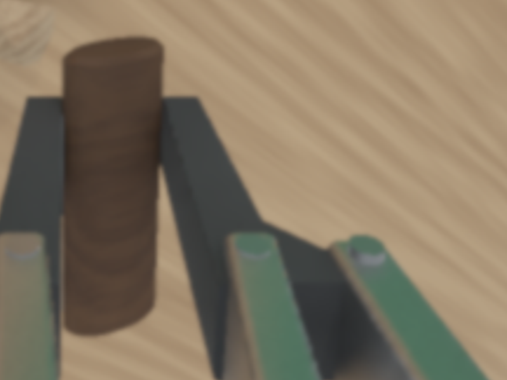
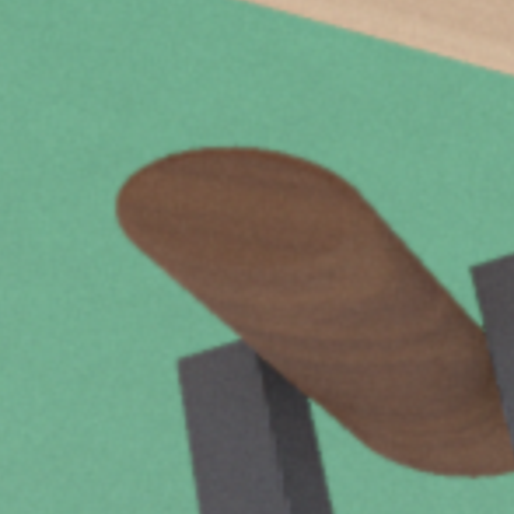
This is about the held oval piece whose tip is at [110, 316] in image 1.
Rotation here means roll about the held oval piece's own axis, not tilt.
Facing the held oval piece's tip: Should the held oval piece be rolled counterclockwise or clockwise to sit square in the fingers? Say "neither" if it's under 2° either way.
Counterclockwise
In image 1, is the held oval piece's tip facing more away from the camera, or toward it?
Away
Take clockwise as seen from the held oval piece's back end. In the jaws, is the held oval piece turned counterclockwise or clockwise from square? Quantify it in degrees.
26° counterclockwise
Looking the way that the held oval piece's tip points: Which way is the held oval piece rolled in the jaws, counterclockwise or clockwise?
Counterclockwise
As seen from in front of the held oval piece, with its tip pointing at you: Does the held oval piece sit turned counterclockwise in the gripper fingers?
No
